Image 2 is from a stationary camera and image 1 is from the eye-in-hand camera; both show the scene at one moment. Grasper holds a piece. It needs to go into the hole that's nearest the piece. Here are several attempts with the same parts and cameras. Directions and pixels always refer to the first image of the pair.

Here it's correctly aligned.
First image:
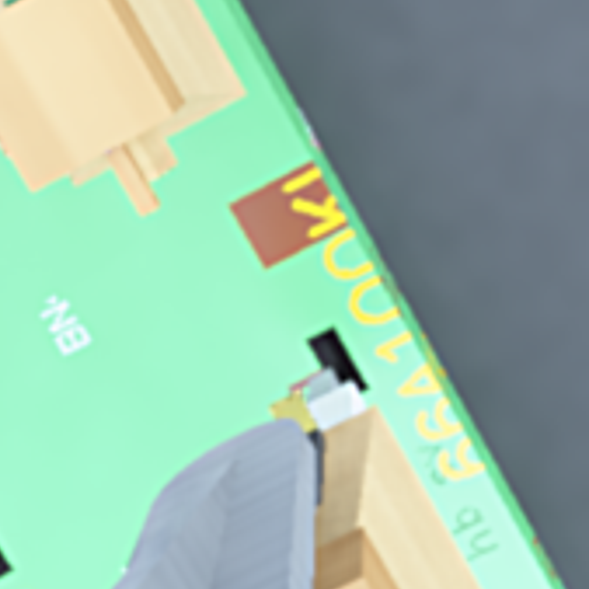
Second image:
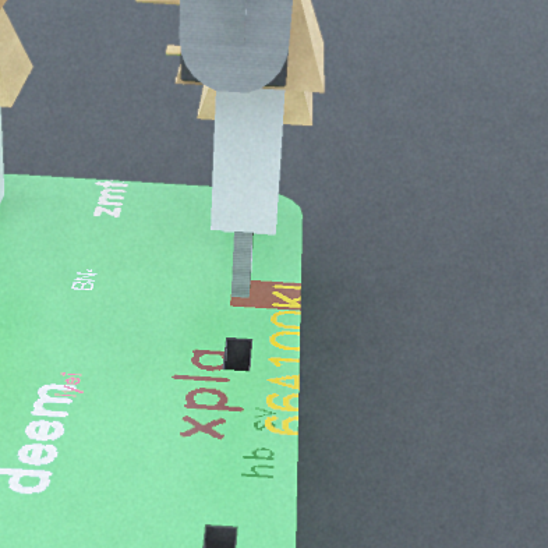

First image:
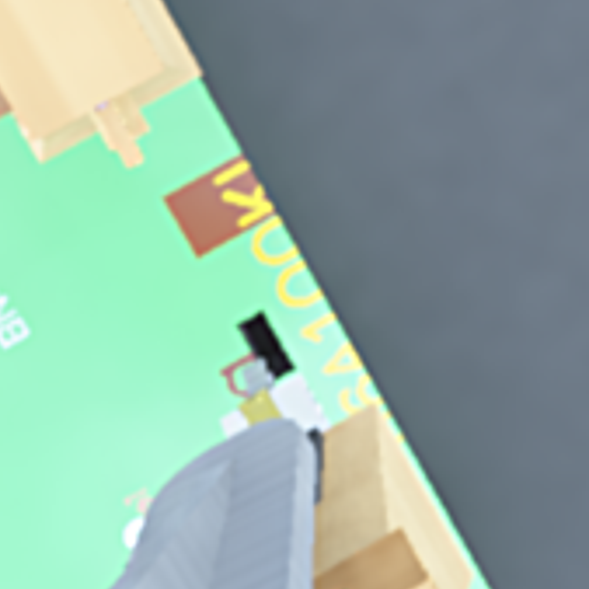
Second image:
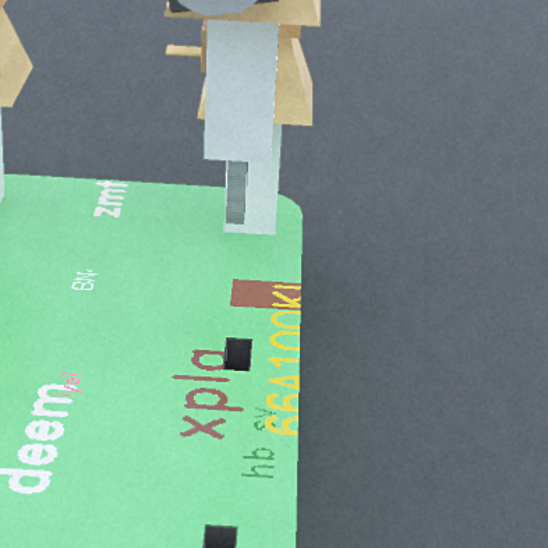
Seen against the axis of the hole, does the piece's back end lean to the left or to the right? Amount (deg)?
right, 4 degrees
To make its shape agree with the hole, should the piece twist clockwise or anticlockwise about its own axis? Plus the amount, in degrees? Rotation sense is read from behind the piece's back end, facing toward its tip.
0 degrees
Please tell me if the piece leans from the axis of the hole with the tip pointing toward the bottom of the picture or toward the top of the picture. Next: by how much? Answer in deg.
up, 7 degrees
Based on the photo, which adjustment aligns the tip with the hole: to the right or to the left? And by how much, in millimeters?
right, 2.4 mm
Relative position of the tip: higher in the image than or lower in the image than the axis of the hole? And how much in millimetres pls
higher, 1.1 mm
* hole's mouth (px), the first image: (266, 347)
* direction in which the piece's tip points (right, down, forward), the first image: [-0.22, -0.25, 0.94]
